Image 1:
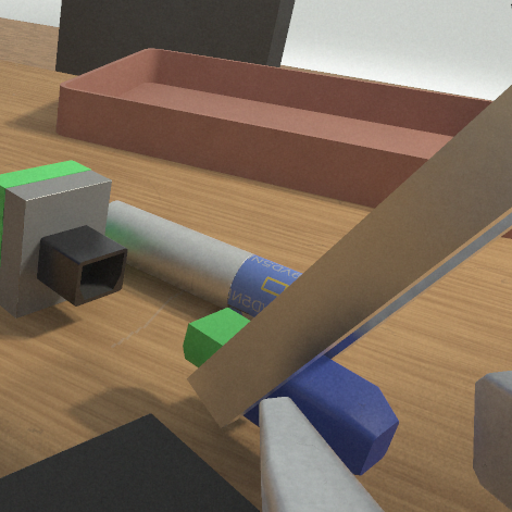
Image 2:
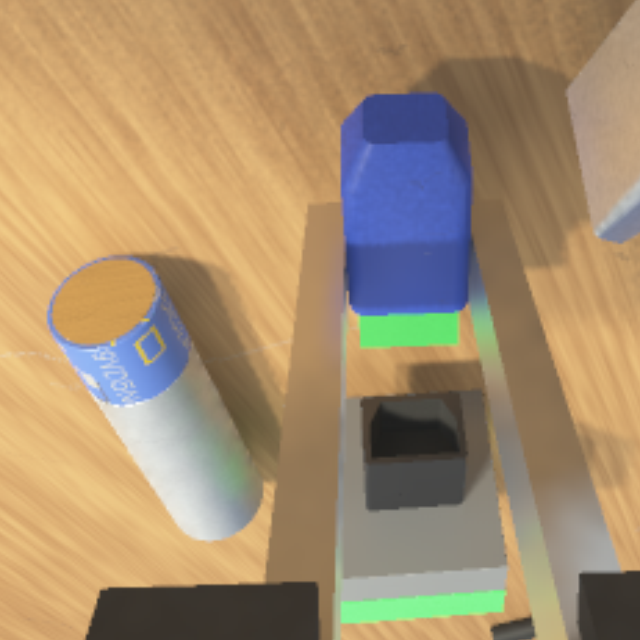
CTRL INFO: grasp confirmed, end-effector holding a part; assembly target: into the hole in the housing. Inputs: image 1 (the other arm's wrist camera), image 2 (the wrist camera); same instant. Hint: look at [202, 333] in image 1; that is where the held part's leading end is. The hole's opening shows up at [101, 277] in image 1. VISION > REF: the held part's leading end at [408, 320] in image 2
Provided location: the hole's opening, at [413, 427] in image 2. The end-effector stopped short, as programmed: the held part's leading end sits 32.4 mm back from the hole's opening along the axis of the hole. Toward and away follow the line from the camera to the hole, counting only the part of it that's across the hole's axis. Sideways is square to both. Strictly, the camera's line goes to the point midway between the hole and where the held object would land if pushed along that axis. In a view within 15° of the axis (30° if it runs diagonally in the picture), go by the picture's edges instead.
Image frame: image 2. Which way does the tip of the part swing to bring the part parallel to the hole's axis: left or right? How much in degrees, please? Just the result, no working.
1° left
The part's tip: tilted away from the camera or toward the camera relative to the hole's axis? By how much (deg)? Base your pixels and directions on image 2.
1° toward
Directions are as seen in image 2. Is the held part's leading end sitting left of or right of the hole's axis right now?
Left
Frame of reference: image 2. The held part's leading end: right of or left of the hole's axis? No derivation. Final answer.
Left
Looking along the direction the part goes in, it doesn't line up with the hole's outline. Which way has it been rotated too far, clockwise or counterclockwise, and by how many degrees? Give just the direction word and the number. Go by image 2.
clockwise 2
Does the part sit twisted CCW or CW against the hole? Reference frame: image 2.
It sits twisted 2° CW.
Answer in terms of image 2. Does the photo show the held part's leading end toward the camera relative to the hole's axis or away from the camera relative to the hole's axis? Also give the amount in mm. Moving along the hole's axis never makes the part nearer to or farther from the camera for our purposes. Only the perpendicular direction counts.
1 mm toward
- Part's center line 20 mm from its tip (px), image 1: [279, 383]
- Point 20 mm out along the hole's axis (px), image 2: [414, 360]
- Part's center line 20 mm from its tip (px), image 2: [406, 230]
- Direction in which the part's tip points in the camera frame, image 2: [0.01, 0.70, 0.72]
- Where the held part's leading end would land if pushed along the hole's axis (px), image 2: [406, 434]
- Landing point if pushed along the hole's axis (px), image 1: [105, 271]
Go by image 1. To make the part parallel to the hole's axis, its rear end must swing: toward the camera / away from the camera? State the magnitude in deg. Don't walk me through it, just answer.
2° toward
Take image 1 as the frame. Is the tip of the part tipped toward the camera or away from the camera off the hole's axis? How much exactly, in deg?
2° toward
